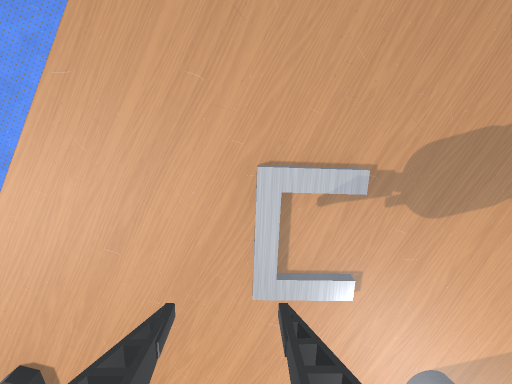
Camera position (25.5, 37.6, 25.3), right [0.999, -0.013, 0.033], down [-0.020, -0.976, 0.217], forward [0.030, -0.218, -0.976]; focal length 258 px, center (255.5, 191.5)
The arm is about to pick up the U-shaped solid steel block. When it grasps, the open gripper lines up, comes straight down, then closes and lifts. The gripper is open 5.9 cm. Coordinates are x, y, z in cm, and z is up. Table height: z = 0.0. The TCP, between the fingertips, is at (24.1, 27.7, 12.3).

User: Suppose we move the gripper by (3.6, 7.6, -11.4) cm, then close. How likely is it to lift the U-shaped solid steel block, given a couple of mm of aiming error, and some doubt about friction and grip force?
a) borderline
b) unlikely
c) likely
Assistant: b

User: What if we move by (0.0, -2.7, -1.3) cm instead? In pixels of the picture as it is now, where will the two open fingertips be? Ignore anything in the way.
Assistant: (184, 333) and (275, 332)

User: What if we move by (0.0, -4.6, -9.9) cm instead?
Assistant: (206, 284) and (266, 284)

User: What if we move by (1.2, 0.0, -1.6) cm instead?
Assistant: (201, 292) and (293, 292)

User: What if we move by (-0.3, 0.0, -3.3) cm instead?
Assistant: (183, 278) and (268, 278)

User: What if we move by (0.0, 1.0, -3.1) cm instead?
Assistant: (186, 267) and (272, 267)

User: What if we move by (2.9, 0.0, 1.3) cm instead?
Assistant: (223, 323) and (334, 323)

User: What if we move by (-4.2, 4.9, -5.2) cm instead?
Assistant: (131, 204) and (213, 205)

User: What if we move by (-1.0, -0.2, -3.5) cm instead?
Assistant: (175, 280) and (258, 280)
